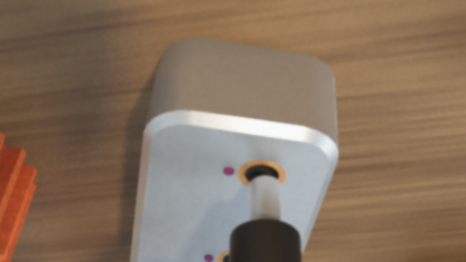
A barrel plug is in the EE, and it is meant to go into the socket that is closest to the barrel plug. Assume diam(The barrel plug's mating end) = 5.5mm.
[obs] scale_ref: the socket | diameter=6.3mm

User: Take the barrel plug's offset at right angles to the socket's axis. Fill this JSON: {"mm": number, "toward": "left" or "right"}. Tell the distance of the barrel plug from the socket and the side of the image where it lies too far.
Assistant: {"mm": 1, "toward": "right"}

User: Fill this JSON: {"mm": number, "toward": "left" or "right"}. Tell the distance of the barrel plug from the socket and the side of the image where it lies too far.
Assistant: {"mm": 1, "toward": "right"}

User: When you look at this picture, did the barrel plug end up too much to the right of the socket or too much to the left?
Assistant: right

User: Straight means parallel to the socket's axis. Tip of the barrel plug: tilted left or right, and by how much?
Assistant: Left by 2.4°
